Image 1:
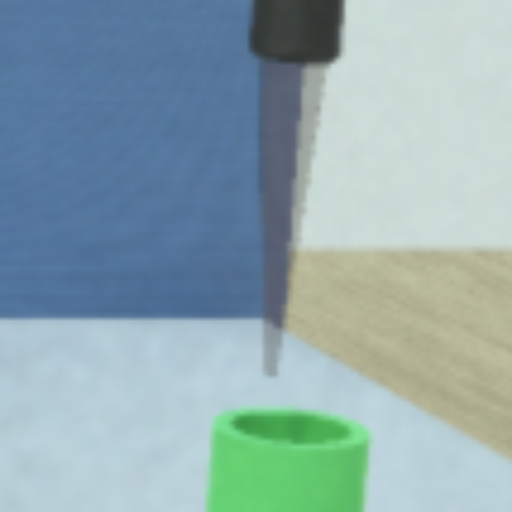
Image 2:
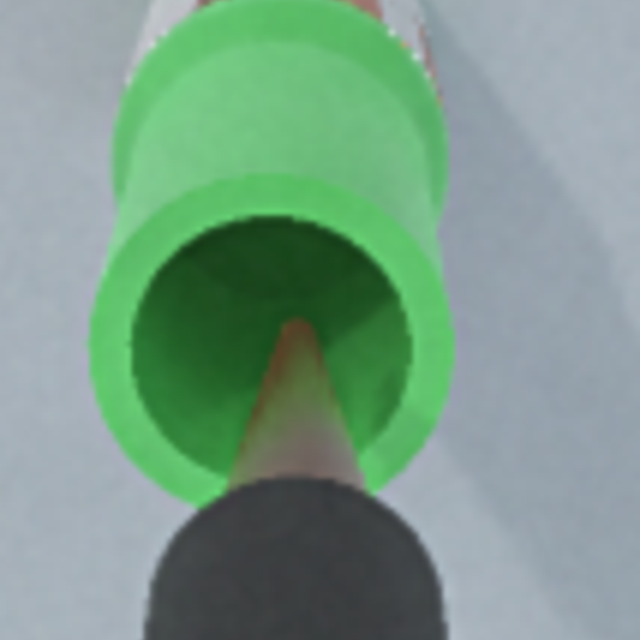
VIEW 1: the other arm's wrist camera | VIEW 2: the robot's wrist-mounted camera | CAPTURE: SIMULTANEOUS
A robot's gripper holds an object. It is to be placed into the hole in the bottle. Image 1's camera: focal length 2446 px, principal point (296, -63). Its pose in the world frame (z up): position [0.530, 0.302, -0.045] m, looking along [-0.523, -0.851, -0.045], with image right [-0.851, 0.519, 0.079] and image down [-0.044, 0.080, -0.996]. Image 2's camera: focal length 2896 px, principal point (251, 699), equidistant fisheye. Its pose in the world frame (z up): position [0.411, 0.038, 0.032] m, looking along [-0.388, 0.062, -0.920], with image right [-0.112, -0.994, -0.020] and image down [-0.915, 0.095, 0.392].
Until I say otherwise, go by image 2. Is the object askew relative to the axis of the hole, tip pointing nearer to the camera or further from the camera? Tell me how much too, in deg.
0 degrees
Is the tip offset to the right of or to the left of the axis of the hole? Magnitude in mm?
1.4 mm right
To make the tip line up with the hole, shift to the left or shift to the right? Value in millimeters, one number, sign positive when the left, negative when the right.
1.4
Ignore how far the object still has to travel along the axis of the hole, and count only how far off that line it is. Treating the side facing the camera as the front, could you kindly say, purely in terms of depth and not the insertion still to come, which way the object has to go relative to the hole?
Toward the back
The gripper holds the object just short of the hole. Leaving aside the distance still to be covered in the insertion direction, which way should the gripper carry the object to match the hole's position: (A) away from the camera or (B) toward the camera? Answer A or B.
A
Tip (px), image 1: (270, 372)
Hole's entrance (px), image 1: (291, 427)
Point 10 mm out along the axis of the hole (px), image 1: (297, 348)
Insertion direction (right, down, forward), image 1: [-0.08, 1.00, 0.05]
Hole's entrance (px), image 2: (270, 351)
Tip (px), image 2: (297, 334)
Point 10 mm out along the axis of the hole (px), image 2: (268, 406)
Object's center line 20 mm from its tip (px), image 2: (296, 455)
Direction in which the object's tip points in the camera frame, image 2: [0.02, -0.39, 0.92]
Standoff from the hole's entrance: 6.7 mm
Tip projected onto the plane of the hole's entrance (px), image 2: (298, 300)
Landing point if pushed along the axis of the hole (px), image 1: (265, 425)
